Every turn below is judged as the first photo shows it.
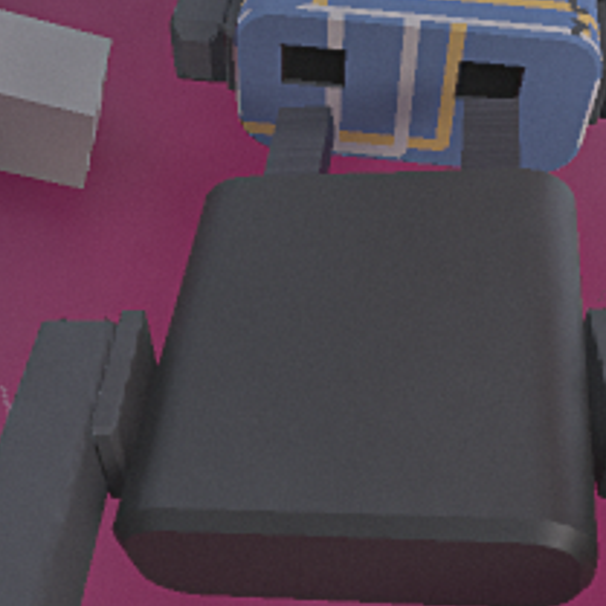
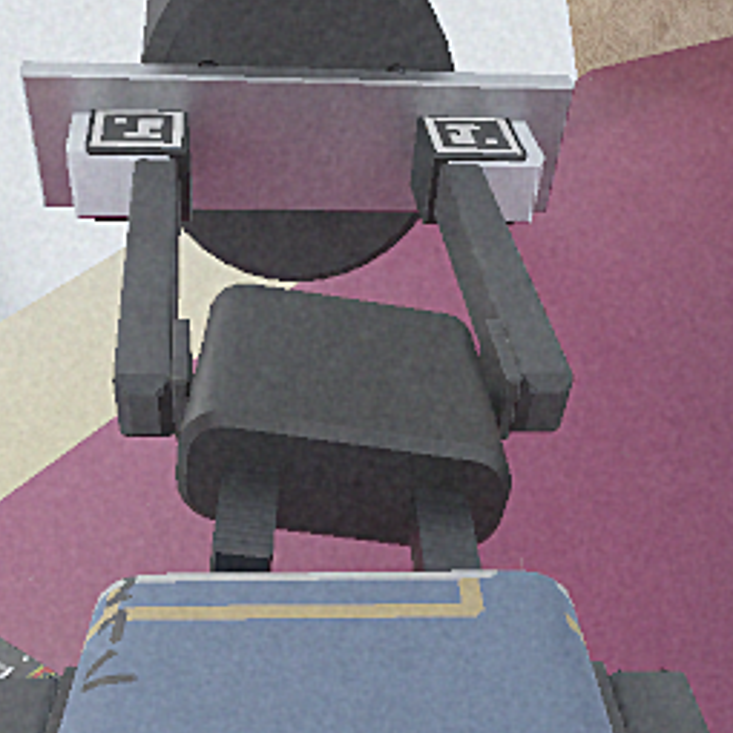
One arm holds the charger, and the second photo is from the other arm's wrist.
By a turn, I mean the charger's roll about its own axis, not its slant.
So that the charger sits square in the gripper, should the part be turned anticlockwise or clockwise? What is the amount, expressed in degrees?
Clockwise, 6.5 degrees
